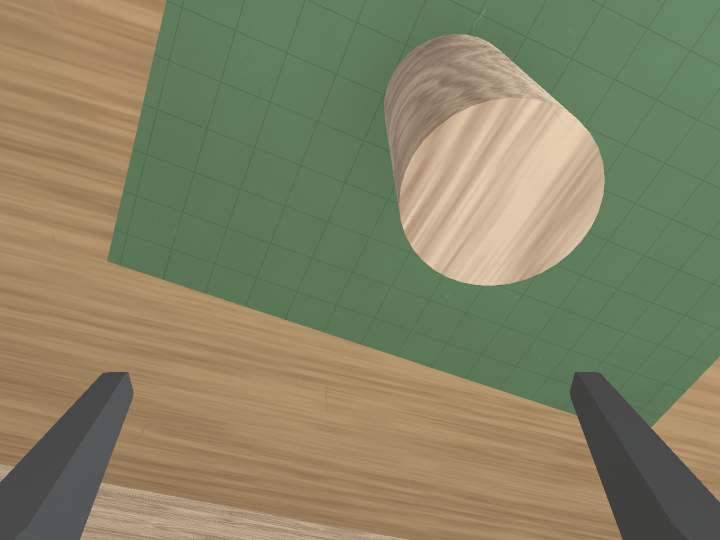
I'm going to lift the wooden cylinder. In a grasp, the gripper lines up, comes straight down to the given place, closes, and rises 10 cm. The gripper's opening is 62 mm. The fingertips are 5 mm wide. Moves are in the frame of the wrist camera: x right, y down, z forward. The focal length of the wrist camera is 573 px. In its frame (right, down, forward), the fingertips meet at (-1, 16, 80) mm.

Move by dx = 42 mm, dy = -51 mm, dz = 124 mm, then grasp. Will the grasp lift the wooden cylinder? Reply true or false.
false

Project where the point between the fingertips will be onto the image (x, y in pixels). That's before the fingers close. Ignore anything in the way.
(475, 171)

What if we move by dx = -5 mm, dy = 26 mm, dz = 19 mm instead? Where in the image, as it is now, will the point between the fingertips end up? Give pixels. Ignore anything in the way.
(327, 508)
